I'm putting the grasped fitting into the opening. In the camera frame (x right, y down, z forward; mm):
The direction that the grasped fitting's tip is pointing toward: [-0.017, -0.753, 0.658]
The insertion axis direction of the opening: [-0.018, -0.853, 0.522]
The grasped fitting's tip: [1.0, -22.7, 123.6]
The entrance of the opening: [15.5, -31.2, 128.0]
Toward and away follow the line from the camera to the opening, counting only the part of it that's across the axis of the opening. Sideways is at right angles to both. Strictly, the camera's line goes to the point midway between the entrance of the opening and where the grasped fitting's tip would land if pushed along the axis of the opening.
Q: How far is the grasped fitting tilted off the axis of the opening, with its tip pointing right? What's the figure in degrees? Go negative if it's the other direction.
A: -1

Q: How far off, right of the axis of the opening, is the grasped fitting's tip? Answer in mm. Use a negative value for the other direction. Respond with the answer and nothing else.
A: -14.6

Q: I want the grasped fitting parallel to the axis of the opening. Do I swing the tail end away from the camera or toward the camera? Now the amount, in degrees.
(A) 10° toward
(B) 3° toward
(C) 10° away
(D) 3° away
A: C
